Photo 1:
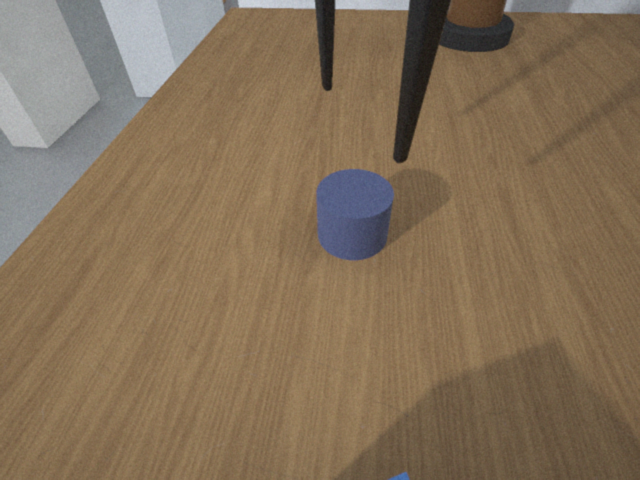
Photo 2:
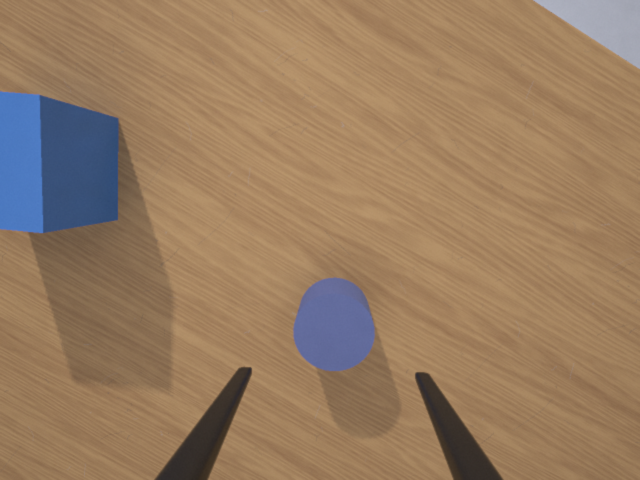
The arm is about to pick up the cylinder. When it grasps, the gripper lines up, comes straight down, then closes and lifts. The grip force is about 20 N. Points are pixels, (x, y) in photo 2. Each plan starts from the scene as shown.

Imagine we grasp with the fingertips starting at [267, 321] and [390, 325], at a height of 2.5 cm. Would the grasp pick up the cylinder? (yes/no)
yes

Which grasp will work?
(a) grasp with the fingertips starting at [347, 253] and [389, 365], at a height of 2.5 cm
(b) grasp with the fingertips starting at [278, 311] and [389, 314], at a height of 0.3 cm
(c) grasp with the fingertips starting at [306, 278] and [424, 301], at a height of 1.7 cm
(b)

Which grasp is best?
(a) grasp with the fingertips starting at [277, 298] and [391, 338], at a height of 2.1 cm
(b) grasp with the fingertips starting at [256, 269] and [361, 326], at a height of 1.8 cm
(a)

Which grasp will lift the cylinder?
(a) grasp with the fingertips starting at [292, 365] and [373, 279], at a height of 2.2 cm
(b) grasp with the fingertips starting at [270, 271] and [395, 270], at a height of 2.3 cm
(a)

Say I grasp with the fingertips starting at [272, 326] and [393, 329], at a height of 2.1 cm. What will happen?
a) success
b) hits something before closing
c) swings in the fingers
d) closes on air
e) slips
a

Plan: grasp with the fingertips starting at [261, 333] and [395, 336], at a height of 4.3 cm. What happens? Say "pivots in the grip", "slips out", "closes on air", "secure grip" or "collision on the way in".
closes on air
